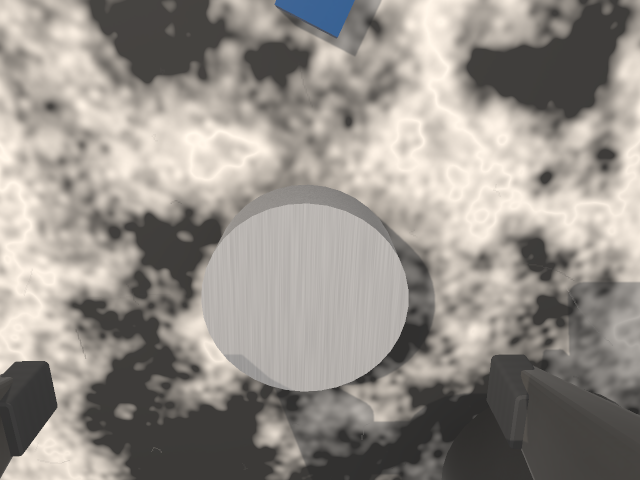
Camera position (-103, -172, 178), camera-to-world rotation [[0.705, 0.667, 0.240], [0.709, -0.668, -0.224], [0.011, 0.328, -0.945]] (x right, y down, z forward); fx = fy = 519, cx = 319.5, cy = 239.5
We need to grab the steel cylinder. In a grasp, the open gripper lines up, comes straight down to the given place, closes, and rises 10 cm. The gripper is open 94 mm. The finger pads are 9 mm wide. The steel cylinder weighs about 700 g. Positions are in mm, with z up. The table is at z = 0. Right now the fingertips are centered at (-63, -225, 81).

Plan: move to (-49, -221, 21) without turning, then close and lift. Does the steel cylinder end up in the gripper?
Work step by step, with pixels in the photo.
Open fingertips: (182, 294) and (465, 291)
Their height above the table: 21 mm
Way in: clear.
The fingers overlap it by 4 mm from their tips.
Width at the pads: 67 mm
Once gripped, the pads press on it head-on.
Weight: about 700 g
Center of mass: (305, 287), 2 mm horizontally from the middle of where it's gripped
The pads can hold that.
Answer: Yes

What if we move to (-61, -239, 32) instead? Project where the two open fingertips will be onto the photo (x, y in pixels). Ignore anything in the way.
(107, 321) and (408, 317)
